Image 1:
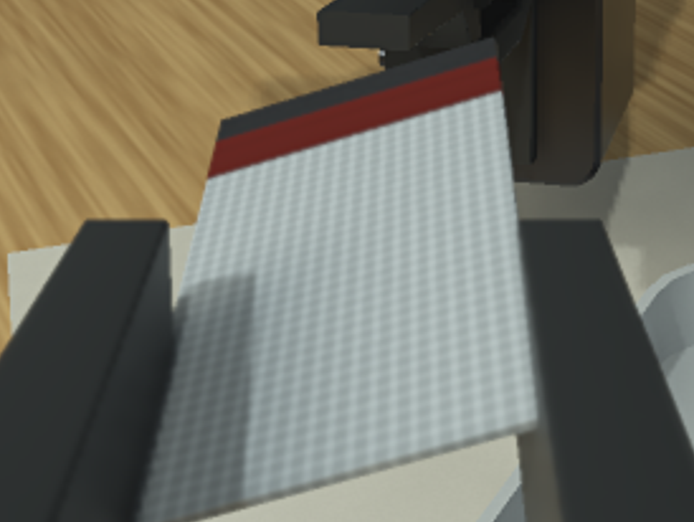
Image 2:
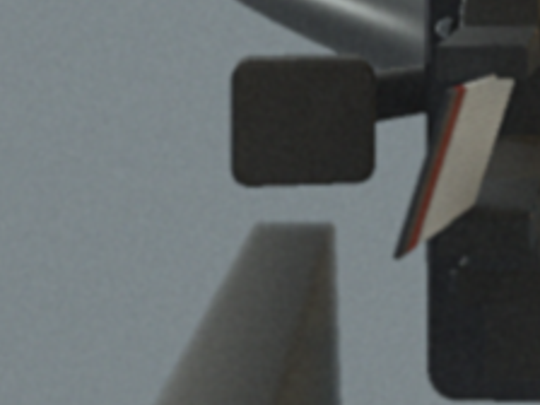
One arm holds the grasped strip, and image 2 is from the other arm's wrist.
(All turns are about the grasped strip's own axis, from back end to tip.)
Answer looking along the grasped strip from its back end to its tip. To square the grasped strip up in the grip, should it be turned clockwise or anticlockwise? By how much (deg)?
clockwise, 19 degrees

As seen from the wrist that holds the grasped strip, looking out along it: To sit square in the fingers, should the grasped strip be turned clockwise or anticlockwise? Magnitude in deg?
clockwise, 19 degrees

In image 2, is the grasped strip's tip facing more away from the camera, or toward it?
toward

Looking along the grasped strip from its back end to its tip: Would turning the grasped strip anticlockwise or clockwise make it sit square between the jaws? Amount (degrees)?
clockwise, 19 degrees
